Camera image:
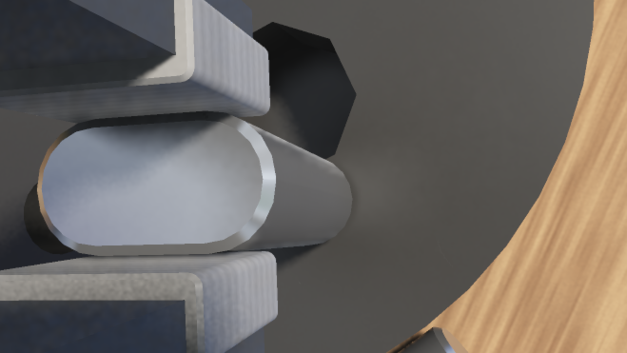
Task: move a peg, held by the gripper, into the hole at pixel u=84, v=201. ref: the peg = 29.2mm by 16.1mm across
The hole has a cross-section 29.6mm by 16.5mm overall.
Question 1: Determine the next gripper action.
Swing the peg's back end 2° to the far side, pivoting on its tip. Roll it 23° counterclockwise, as seen from its back end. Shift the peg 40.2 mm to the far side. Then push it straight in.
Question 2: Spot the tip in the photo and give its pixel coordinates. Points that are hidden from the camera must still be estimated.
[273, 202]
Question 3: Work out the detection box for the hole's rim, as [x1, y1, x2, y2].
[23, 146, 147, 253]
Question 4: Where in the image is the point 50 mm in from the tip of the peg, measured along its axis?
[191, 190]
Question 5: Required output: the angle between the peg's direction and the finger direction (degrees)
2°
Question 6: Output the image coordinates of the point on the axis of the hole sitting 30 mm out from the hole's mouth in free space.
[4, 201]
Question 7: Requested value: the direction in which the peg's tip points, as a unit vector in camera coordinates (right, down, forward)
[0.33, 0.03, 0.94]
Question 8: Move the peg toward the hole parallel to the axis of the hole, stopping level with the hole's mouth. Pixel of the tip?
[276, 202]
